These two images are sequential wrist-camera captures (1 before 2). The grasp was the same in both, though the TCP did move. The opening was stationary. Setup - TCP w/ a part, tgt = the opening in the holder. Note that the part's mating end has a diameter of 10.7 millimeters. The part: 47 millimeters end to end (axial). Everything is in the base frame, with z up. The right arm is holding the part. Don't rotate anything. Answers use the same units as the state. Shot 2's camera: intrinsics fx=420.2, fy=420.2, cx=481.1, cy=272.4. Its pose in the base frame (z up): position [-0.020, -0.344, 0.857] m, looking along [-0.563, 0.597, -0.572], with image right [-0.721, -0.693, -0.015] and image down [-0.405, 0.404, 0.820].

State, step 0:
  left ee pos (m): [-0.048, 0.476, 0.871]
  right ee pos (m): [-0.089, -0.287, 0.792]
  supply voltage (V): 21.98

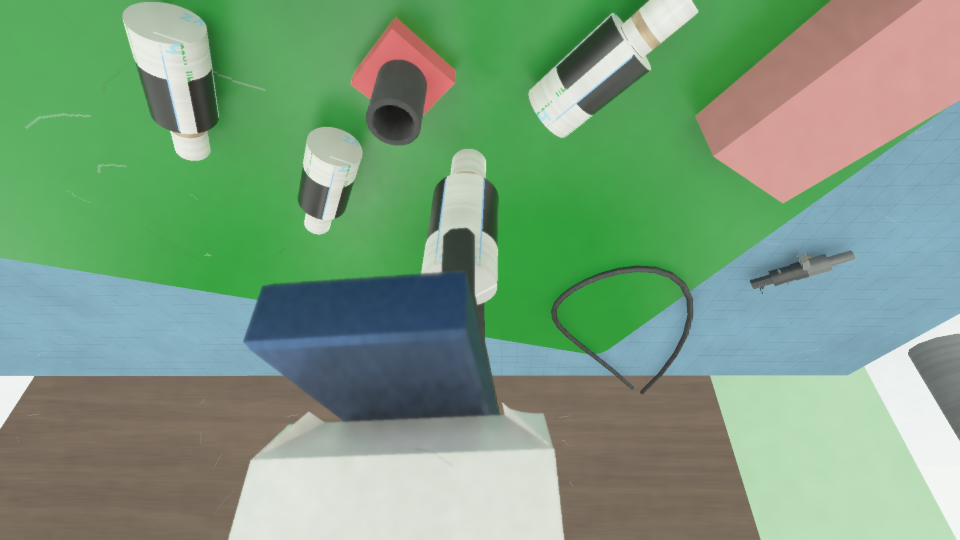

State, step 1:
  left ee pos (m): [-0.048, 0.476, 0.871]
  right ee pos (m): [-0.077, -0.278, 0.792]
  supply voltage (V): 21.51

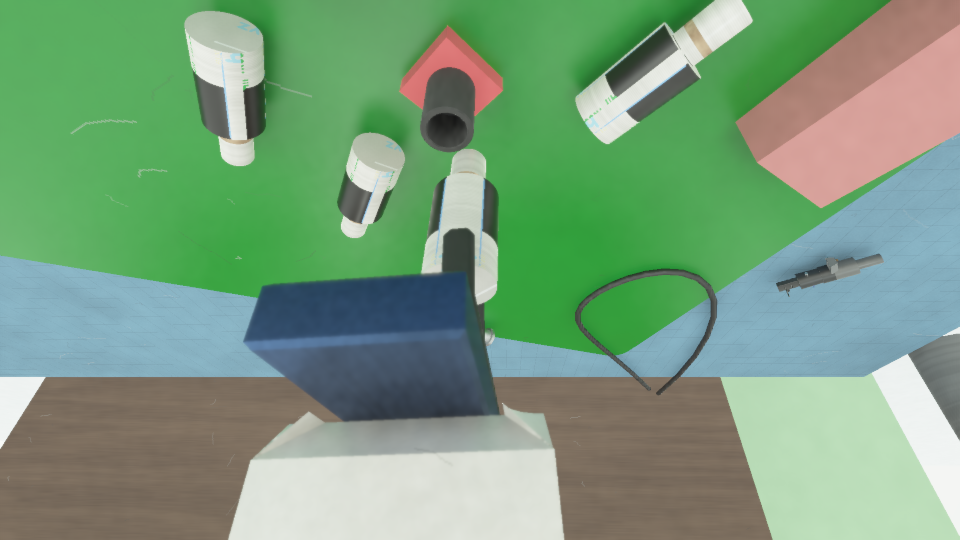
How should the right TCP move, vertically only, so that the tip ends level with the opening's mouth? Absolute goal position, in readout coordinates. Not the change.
[-0.077, -0.278, 0.792]
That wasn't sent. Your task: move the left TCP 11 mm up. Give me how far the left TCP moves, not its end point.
[0.000, 0.000, 0.011]
